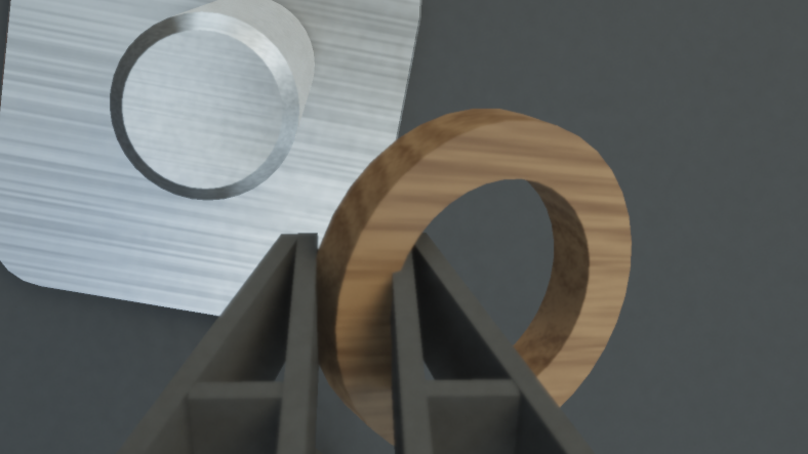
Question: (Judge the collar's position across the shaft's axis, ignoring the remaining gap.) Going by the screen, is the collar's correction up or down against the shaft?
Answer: The correction is up on the screen.
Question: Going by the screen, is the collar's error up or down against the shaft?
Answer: The error is down on the screen.
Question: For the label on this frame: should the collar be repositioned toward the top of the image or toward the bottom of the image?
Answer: Top
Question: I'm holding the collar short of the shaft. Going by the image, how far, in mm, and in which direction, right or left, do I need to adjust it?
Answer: 30 mm, left
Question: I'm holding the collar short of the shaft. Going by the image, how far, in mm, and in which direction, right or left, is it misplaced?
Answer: 30 mm, right
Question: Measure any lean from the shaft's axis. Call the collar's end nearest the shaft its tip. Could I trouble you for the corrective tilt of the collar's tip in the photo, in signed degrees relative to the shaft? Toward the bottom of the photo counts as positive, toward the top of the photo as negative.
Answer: +4.6°
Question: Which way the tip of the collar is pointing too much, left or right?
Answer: It points too much to the left.
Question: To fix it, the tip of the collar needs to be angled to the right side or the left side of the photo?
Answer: It needs to be angled to the right side.
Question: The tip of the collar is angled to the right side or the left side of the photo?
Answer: It is angled to the left side.
